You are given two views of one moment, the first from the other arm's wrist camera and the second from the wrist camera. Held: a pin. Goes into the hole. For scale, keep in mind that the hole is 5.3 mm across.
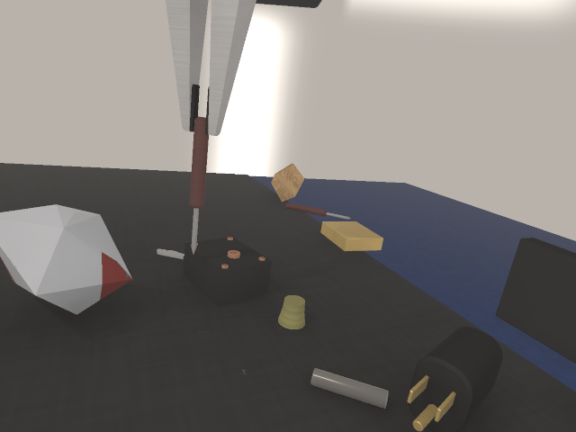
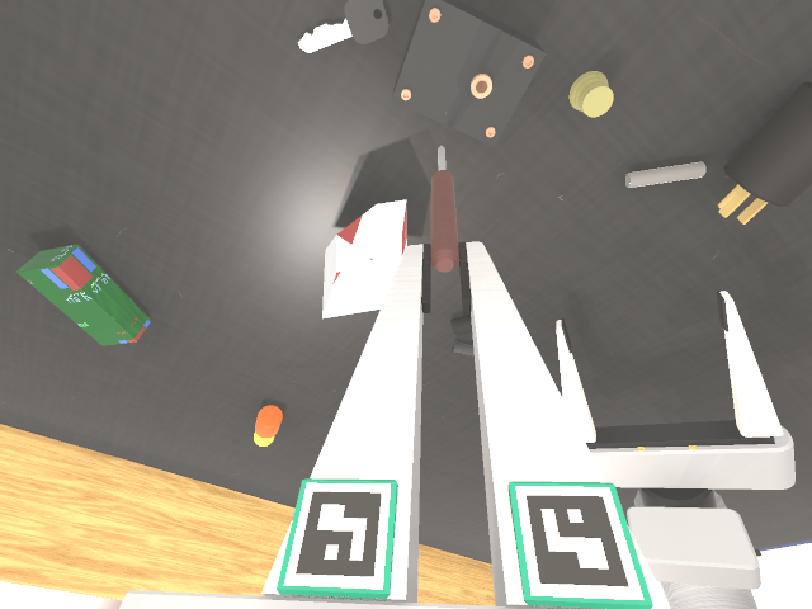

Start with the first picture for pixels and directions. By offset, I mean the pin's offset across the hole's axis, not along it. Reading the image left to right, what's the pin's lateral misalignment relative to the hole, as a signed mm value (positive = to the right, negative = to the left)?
-28.7 mm
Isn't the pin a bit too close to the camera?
Yes
